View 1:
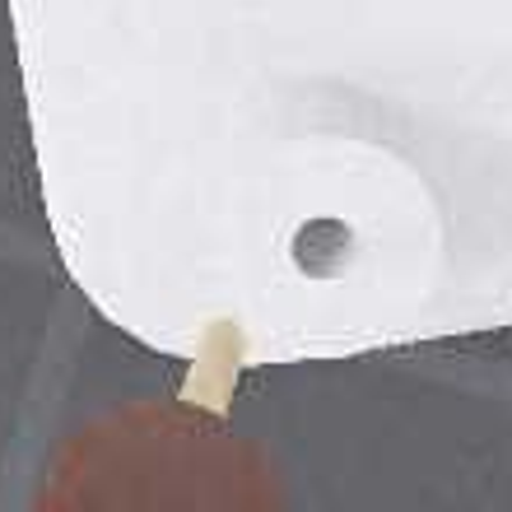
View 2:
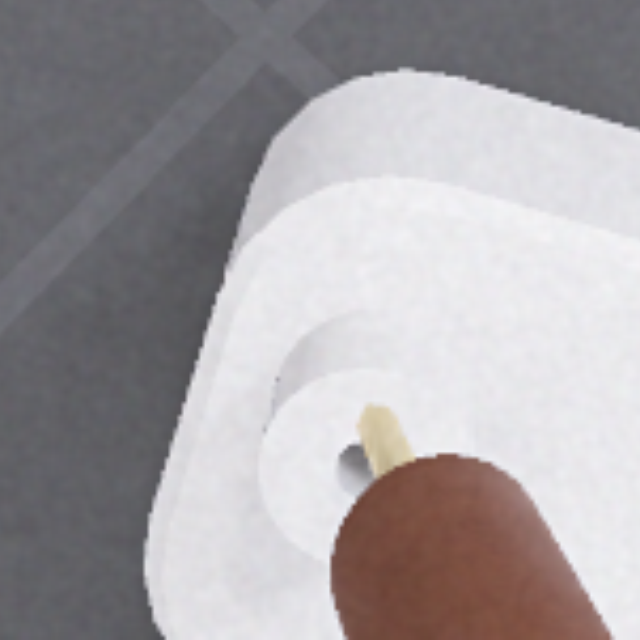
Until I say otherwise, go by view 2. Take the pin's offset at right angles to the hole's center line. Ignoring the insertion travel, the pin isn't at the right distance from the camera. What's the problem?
It's too close to the camera.
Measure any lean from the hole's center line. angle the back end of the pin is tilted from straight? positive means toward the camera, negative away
+10°
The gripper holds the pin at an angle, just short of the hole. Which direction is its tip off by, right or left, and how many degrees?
Left, 11 degrees
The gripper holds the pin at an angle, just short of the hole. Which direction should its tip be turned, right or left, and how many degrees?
Right, 11 degrees
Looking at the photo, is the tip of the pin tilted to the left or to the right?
To the left.
